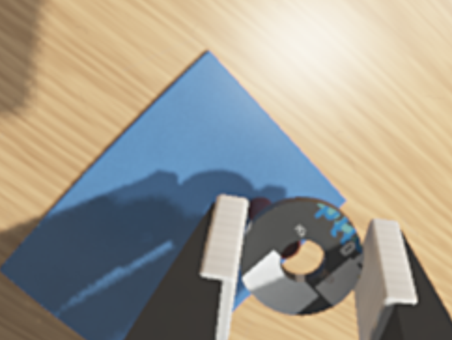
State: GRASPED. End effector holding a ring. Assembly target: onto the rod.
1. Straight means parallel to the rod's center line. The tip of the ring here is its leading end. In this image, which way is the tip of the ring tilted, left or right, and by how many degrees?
Right, 15 degrees
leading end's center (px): x=300, y=253
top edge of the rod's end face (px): x=287, y=235
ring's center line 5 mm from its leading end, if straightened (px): x=307, y=261
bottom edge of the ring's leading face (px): x=301, y=306
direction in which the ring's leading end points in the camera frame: [-0.06, -0.19, 0.98]
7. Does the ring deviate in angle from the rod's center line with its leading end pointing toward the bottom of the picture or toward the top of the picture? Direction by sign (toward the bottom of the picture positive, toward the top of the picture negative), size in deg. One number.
+2
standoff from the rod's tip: 6.0 mm
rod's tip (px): x=287, y=246
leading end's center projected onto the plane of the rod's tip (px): x=293, y=244
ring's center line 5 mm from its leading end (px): x=302, y=261
